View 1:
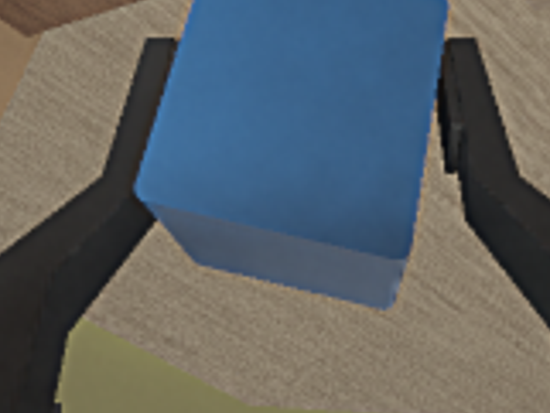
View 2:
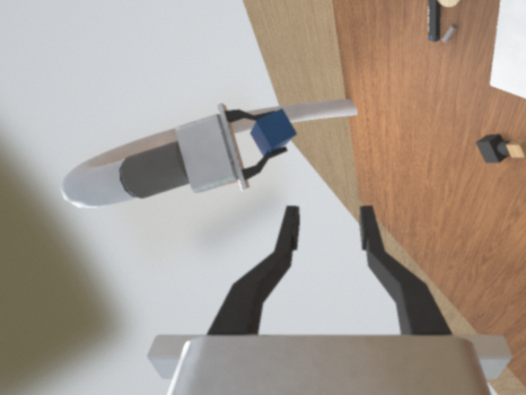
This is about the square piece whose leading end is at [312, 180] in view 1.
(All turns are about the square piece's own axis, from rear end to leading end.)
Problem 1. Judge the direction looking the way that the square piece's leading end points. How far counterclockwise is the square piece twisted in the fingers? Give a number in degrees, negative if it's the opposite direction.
-12.7
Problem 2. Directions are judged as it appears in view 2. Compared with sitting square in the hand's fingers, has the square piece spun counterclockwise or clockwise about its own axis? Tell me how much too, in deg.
12.7° counterclockwise
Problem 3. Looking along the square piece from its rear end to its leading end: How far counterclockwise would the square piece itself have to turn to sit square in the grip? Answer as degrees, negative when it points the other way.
+12.7
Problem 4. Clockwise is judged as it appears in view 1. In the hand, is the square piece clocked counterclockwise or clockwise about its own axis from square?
clockwise
